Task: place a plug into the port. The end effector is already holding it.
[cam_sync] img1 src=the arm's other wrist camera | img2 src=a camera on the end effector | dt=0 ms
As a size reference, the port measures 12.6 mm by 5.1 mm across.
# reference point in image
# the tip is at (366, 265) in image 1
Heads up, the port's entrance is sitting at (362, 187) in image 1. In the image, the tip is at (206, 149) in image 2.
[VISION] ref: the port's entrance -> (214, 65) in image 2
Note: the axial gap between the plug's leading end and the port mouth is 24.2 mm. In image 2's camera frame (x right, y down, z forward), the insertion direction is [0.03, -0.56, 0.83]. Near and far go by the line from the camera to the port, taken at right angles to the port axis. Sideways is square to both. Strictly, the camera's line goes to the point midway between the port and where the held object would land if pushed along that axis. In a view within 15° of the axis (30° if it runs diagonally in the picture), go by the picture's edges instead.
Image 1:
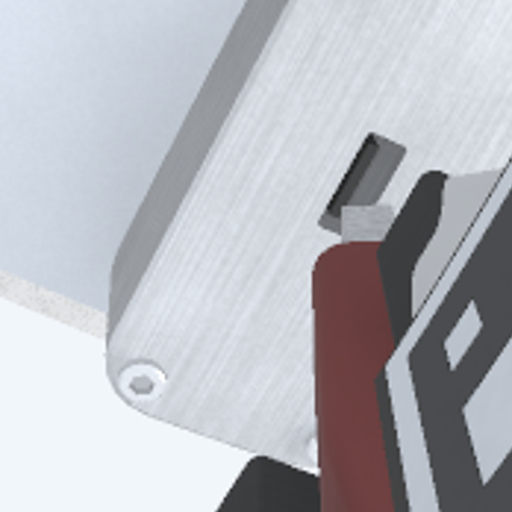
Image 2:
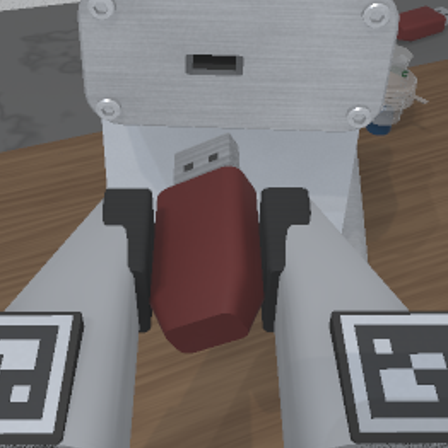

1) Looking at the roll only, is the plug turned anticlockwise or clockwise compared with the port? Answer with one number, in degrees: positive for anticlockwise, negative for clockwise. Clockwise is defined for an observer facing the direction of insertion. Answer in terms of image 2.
29
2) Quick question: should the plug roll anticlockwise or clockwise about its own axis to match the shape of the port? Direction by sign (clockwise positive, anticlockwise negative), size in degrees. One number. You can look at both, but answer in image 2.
29
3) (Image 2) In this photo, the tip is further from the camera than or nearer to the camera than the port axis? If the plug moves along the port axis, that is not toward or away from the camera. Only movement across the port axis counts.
Further
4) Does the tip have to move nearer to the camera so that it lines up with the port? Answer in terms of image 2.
Yes
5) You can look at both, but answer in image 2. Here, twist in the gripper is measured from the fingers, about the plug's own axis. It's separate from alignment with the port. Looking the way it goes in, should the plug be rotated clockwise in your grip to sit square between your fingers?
Yes
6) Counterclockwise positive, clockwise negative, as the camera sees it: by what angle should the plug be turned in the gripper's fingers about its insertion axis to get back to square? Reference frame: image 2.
-28°
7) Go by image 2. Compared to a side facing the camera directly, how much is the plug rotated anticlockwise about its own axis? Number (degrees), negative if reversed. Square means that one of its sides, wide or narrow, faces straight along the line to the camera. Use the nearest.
28
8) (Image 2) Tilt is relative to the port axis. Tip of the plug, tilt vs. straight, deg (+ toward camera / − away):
6°
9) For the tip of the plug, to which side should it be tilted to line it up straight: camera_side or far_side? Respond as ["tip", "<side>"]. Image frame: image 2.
["tip", "far_side"]
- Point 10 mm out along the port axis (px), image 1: (379, 225)
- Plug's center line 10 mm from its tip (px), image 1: (376, 321)
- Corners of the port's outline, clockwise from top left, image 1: (369, 130), (408, 148), (354, 241), (315, 225)
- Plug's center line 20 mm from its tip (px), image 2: (206, 227)
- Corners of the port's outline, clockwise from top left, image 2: (185, 54), (243, 55), (242, 76), (185, 74)
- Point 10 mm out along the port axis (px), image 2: (213, 89)
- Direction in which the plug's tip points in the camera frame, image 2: [0.00, -0.64, 0.77]
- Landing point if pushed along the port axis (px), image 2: (209, 85)
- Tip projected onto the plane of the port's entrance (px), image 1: (325, 162)
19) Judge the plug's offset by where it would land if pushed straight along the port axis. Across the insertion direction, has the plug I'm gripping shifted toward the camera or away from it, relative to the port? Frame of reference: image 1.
It has shifted toward the camera.
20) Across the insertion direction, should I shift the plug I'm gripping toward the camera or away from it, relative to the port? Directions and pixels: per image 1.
I should shift it away from the camera.
